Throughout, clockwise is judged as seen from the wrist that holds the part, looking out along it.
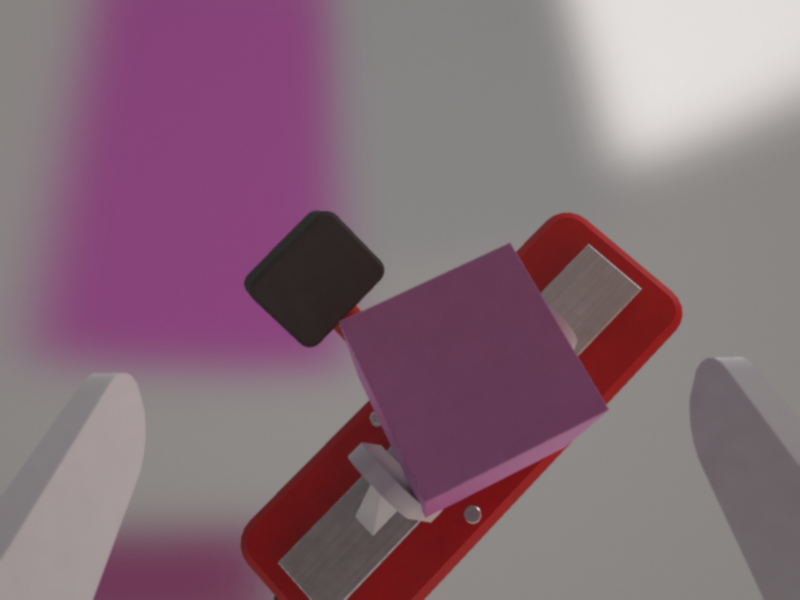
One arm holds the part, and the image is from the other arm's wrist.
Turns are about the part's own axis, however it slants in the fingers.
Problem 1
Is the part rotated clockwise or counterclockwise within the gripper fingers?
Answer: counterclockwise

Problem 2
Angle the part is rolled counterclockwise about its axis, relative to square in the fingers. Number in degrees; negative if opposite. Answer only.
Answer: 19
